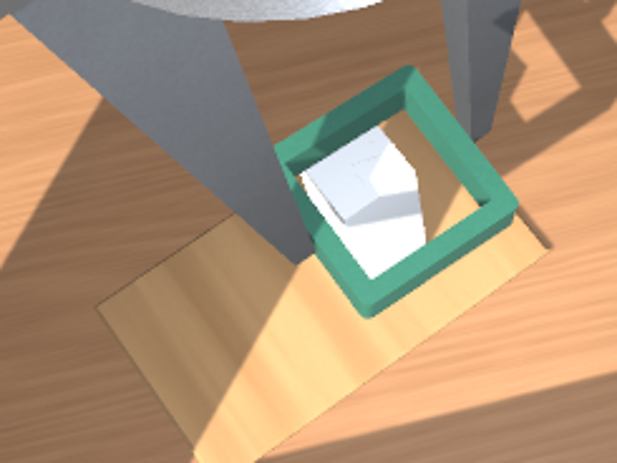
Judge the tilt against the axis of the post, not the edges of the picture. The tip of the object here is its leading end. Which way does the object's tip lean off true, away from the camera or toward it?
Away

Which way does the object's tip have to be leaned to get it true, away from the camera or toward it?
Toward

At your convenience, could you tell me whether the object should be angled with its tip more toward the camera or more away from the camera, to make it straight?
Toward

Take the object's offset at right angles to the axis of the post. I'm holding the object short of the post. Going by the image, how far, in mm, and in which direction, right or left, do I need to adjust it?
4.5 mm, left

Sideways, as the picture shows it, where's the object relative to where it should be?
Too far right

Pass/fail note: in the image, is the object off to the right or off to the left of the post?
Off to the right

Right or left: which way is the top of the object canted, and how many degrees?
Right, 6 degrees

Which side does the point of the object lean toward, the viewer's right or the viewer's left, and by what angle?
The viewer's left, 6°

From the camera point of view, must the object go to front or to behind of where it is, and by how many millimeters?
To behind, 10.0 mm
